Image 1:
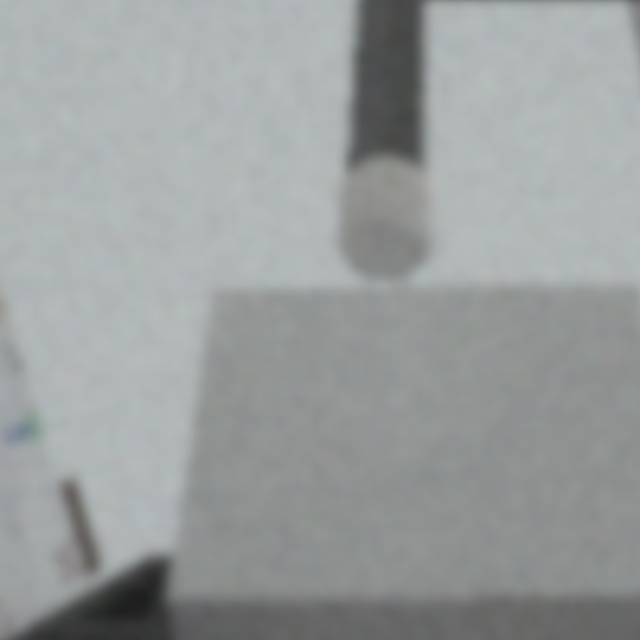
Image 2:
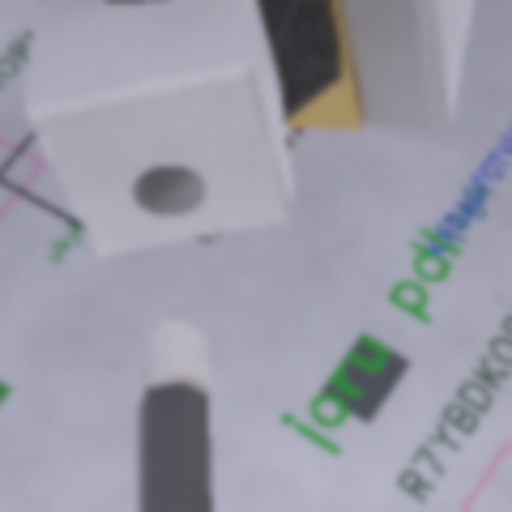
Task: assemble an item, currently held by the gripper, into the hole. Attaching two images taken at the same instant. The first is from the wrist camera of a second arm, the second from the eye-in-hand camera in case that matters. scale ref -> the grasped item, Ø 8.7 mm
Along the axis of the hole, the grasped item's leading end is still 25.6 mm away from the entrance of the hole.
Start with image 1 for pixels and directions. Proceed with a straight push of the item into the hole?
Yes. It's lined up and straight, so guide it straight in.
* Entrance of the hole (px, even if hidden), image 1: (379, 437)
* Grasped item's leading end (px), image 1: (385, 249)
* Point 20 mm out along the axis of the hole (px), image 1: (383, 284)
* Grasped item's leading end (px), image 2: (171, 337)
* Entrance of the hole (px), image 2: (169, 191)
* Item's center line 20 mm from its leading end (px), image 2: (174, 475)
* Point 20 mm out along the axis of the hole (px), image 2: (172, 303)
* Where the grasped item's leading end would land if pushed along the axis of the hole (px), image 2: (168, 191)
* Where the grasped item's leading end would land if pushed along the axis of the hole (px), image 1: (380, 439)

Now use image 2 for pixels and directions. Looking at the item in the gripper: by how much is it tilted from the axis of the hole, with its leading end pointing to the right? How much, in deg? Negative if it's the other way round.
0
